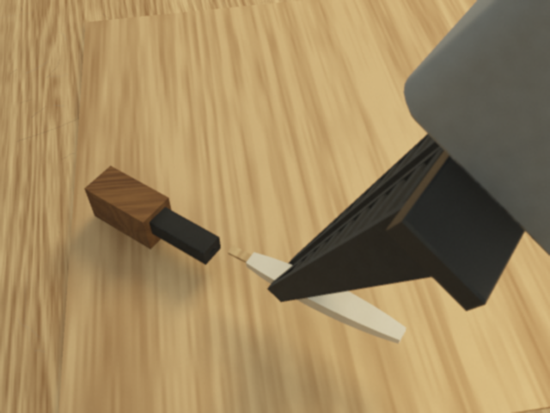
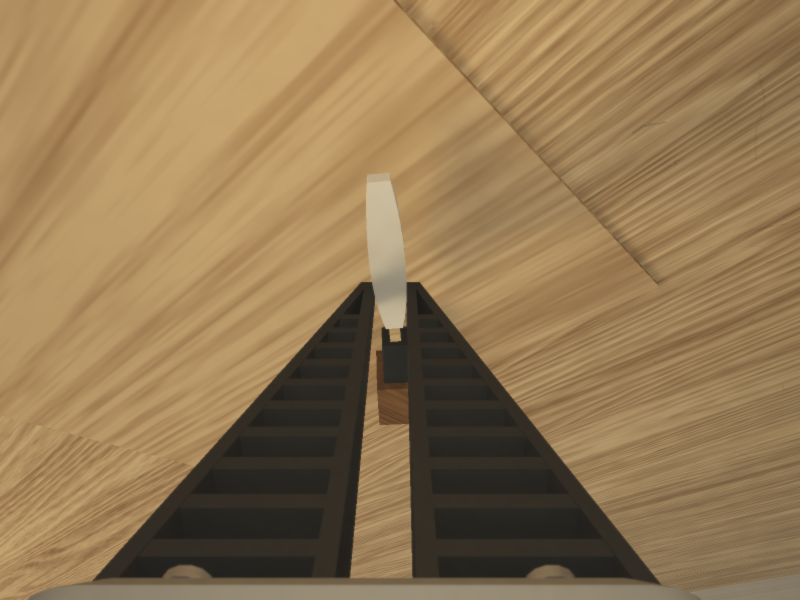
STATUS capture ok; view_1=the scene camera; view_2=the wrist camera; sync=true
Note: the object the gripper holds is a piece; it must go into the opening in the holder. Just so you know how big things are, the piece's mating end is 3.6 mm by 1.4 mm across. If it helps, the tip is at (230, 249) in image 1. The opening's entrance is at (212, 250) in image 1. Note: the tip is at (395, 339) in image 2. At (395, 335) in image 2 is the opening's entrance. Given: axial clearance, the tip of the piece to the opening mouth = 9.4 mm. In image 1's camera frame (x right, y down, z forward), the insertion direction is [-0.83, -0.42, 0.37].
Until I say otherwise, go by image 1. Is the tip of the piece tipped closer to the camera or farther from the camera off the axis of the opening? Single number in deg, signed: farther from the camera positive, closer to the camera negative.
-1.4
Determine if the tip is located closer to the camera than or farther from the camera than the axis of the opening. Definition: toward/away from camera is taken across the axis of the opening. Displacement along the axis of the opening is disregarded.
closer
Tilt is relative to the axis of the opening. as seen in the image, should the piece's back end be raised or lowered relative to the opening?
it should be lowered.
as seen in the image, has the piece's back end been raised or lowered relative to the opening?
it's been raised.
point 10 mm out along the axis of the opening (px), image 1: (232, 262)
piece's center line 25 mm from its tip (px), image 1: (286, 277)
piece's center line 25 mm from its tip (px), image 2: (391, 295)
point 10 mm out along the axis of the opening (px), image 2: (395, 320)
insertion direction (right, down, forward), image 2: [0.00, 0.60, 0.80]
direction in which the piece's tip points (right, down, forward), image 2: [0.05, 0.60, 0.80]
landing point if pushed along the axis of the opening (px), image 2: (395, 354)
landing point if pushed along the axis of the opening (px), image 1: (211, 238)
